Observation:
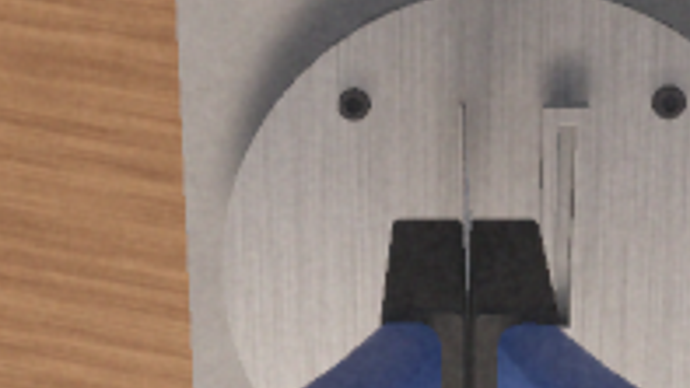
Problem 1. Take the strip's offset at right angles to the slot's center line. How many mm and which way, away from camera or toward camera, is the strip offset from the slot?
6 mm toward the camera.
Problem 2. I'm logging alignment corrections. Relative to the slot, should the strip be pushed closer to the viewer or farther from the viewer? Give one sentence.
It should be pushed farther from the viewer.
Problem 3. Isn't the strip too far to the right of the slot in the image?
No
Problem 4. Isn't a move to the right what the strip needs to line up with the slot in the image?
Yes
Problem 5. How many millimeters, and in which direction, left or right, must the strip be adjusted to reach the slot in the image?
13 mm, right
